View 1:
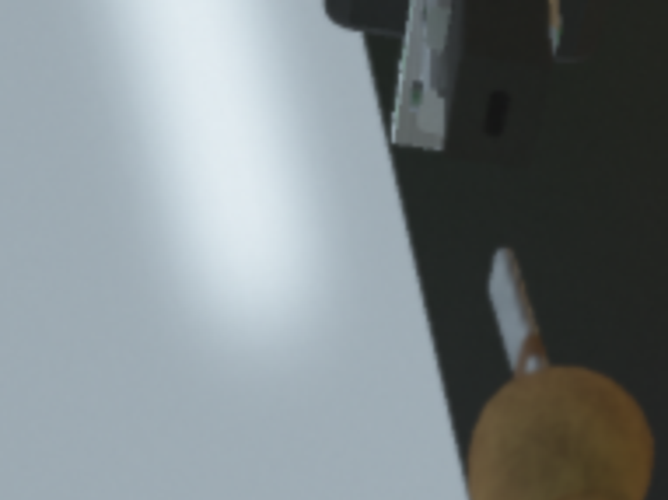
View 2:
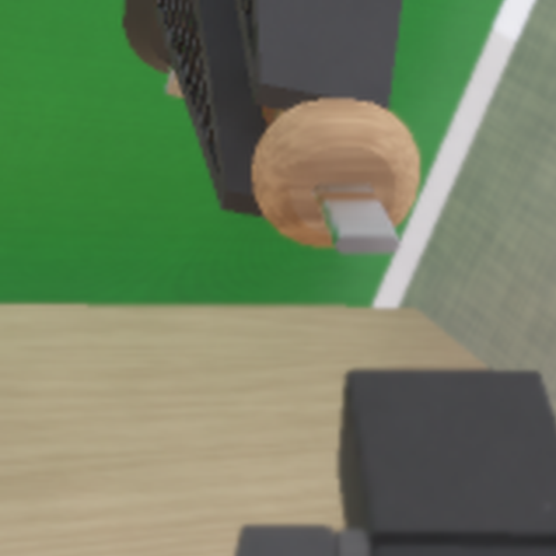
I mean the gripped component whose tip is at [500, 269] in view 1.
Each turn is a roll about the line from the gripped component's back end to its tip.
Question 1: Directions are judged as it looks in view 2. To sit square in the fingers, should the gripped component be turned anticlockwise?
No
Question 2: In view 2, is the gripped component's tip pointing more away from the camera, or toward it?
Toward
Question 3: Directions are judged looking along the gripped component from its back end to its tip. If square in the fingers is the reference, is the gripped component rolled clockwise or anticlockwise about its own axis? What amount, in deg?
13° clockwise
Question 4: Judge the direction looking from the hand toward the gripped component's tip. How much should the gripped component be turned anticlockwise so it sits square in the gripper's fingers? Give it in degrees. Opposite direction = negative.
+13
